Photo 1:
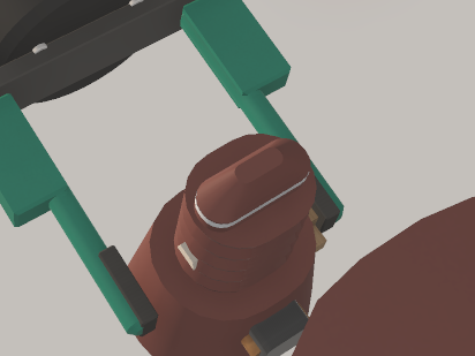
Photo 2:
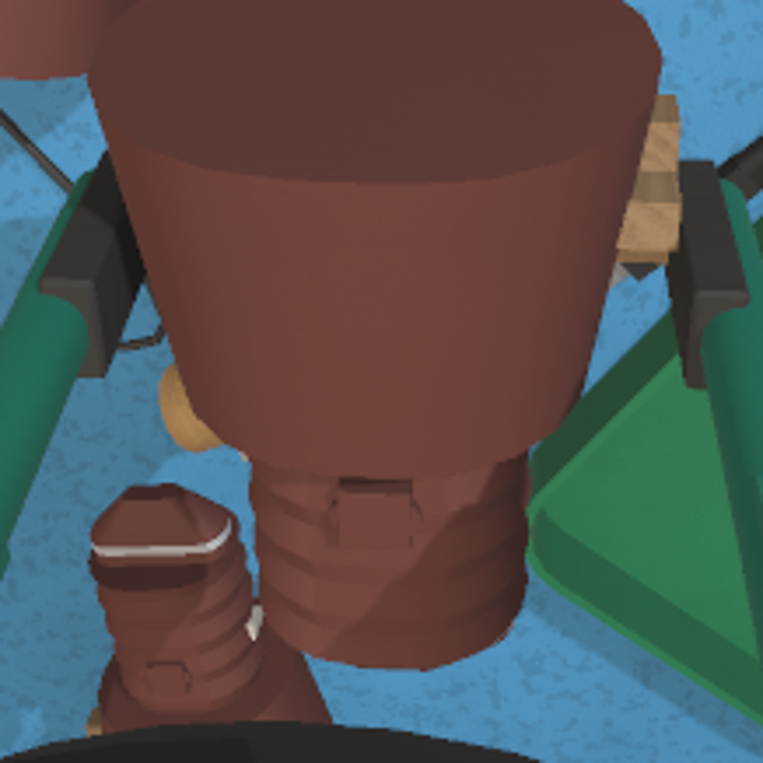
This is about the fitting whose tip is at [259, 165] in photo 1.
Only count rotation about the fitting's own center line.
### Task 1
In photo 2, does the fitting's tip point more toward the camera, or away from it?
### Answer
away

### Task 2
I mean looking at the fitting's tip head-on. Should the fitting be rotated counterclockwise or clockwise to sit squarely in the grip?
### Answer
clockwise

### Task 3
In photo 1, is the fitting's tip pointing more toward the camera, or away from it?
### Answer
toward

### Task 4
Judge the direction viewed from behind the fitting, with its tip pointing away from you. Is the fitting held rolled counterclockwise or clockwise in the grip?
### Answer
clockwise

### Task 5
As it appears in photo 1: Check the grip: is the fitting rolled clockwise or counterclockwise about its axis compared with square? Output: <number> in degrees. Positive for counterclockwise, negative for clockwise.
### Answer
2
